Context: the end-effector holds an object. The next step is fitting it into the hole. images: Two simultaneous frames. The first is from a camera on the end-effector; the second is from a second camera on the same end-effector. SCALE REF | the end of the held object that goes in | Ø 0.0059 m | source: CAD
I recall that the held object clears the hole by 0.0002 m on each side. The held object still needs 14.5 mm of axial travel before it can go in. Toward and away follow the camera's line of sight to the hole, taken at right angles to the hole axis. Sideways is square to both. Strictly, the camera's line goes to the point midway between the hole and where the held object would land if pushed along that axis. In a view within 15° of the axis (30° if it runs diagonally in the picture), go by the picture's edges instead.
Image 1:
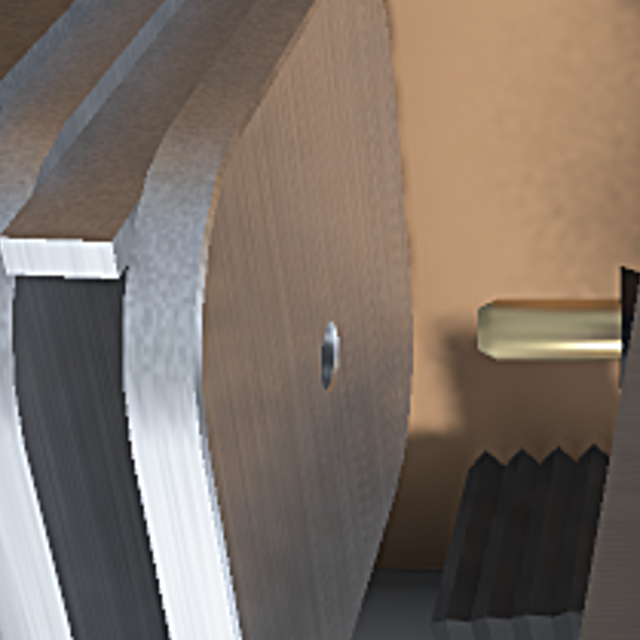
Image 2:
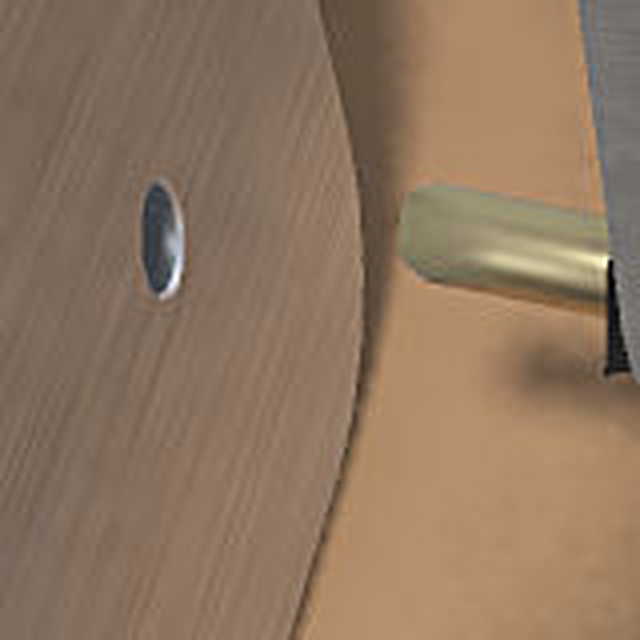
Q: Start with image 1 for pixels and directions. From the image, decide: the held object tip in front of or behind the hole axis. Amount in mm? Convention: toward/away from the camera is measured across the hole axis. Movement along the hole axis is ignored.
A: 2 mm in front
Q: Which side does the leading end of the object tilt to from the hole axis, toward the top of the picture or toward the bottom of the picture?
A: down
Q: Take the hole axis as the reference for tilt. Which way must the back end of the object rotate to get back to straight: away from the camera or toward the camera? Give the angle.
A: Toward the camera, 5°
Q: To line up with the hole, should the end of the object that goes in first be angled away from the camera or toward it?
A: away
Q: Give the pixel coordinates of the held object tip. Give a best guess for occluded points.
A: [478, 329]
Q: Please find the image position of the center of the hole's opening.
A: [330, 357]
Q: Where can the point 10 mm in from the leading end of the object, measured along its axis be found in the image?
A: [584, 328]
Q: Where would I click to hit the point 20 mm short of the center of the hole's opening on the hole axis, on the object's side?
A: [537, 365]
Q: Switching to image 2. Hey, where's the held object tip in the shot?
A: [406, 226]
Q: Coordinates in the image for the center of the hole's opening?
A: [163, 239]
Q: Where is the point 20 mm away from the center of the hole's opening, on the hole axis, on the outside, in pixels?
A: [479, 277]
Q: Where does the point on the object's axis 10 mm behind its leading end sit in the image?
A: [564, 258]
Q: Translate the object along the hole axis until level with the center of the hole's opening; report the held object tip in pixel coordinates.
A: [180, 199]
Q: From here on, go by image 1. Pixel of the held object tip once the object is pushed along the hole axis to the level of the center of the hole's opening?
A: [327, 323]
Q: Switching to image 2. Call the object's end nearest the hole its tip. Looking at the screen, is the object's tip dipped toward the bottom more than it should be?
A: No
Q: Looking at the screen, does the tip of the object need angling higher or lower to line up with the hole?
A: Lower
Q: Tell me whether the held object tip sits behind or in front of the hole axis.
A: behind
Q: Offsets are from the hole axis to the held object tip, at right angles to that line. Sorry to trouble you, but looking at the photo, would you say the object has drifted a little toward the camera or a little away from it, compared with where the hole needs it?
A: away
